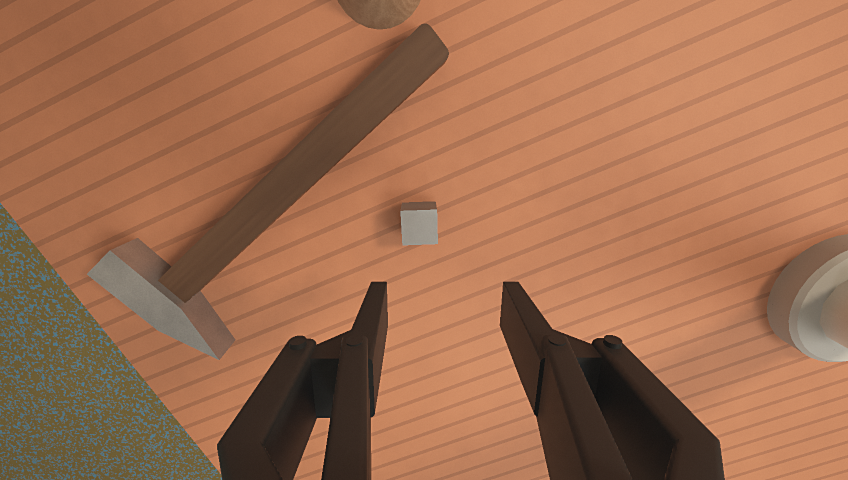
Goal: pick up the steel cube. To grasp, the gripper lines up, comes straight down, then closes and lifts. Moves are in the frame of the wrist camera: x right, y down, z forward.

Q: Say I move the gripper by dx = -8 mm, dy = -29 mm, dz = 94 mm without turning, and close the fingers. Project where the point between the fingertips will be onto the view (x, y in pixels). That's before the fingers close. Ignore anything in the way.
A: (424, 233)

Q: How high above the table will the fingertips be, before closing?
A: 11 mm

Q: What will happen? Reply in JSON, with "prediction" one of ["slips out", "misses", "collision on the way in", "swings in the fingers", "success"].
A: {"prediction": "success"}

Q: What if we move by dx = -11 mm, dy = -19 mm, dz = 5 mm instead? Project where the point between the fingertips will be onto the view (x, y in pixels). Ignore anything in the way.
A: (416, 255)

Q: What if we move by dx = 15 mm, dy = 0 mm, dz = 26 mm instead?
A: (475, 294)

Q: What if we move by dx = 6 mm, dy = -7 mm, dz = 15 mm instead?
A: (456, 283)

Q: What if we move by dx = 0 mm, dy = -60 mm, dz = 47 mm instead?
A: (439, 171)

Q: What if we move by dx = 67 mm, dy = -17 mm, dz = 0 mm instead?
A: (617, 259)

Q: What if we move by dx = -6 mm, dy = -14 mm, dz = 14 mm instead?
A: (429, 266)
